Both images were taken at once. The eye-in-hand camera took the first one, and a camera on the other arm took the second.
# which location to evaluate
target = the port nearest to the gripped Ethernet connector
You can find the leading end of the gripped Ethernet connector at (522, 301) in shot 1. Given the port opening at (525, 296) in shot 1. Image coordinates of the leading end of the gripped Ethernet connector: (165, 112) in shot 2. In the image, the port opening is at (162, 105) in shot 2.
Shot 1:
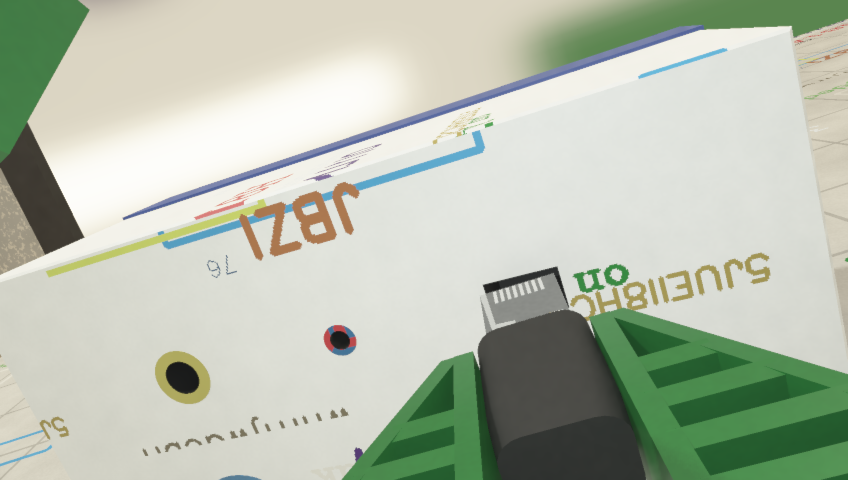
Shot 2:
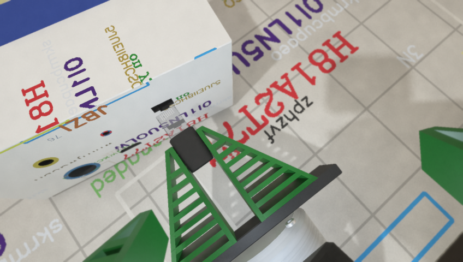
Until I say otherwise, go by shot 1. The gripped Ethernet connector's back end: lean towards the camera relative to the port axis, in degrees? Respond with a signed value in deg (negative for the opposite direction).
-5
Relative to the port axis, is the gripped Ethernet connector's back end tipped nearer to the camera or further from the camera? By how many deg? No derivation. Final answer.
5° further
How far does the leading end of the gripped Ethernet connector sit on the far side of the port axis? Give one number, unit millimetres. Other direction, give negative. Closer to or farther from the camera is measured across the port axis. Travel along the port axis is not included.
-1.2
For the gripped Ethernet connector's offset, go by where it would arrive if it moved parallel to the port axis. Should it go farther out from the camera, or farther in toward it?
Farther out from the camera, 1.2 mm.
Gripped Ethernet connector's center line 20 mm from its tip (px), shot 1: (545, 380)
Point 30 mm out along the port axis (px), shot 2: (185, 152)
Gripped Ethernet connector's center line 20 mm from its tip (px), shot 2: (186, 142)
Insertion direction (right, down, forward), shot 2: [-0.47, -0.85, 0.25]
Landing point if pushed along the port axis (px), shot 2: (162, 104)
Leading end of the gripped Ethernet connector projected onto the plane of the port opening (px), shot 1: (523, 289)
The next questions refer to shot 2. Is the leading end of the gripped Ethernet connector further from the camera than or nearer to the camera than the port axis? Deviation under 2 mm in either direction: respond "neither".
neither
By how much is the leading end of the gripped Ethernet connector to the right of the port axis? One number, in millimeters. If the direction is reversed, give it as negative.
-0.2
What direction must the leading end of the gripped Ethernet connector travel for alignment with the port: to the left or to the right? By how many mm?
0.2 mm right
